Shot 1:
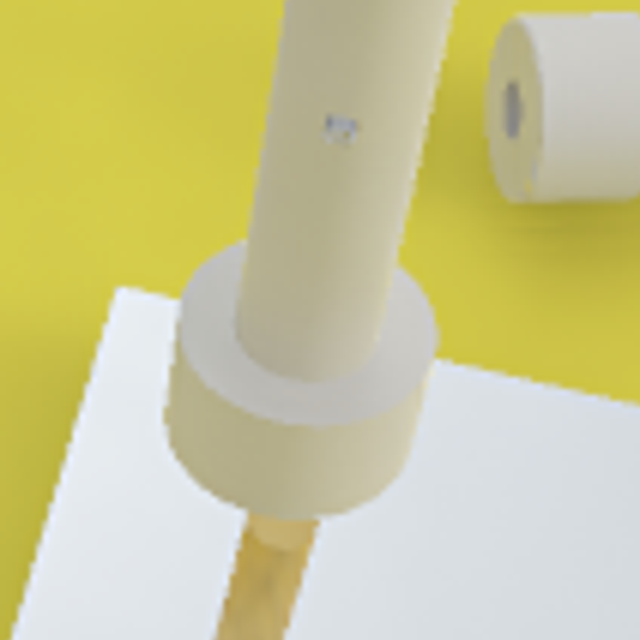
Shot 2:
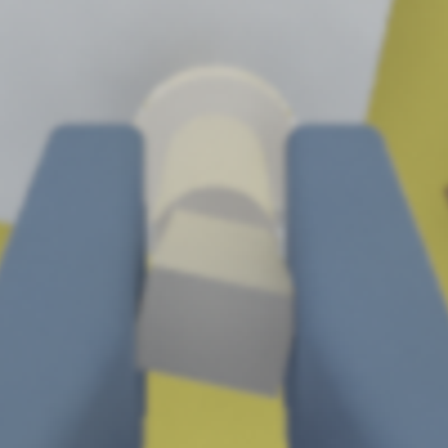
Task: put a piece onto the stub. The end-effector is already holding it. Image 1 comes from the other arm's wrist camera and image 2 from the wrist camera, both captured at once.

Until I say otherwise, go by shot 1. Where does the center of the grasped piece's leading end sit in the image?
[287, 425]

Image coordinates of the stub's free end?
[282, 519]

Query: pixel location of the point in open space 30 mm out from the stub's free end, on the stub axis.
[356, 256]

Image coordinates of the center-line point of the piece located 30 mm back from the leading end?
[345, 122]

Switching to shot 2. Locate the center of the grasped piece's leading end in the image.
[215, 149]

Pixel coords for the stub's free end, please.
[211, 125]

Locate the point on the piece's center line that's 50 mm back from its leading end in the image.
[214, 235]

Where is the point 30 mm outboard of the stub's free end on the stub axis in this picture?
[221, 151]

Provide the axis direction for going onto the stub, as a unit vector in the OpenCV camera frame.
[-0.05, 0.01, 1.00]

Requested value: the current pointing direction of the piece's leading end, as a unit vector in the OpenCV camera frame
[-0.01, -0.03, 1.00]

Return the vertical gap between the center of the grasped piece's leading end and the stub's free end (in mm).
12 mm

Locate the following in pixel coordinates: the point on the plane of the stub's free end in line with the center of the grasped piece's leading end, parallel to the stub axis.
[211, 139]

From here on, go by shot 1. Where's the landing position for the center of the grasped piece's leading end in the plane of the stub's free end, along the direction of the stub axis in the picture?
[262, 518]

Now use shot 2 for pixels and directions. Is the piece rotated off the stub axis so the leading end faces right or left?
Right

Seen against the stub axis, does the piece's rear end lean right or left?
Left

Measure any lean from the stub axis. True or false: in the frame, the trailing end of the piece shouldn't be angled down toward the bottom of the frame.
True

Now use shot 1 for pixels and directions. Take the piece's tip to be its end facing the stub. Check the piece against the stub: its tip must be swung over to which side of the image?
Left

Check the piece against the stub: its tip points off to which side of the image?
Right
